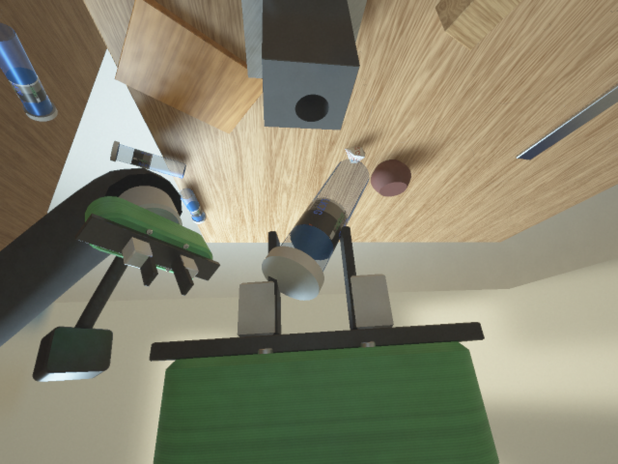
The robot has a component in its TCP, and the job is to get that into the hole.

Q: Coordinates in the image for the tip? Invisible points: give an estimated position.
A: (352, 174)

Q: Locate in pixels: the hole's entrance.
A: (312, 108)

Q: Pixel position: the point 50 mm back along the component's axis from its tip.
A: (319, 229)

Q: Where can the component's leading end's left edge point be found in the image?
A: (337, 173)

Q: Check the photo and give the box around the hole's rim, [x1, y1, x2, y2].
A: [295, 94, 329, 121]

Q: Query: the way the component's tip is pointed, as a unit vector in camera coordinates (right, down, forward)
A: [0.40, -0.63, 0.67]

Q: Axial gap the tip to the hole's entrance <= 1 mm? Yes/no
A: no

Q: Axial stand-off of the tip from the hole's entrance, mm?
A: 46.0 mm

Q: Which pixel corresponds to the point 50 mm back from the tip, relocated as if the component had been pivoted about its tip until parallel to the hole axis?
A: (364, 257)

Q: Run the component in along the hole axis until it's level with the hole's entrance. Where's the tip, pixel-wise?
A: (343, 114)

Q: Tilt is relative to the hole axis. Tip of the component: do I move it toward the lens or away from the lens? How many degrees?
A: Toward the lens, 27°

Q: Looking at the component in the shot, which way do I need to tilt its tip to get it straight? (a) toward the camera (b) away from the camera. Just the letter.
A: a

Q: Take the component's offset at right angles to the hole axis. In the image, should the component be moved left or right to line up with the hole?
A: Left

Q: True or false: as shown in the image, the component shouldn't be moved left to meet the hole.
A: False

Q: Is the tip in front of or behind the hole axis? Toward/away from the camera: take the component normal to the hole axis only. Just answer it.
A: behind

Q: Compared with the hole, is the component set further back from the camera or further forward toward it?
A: Further back
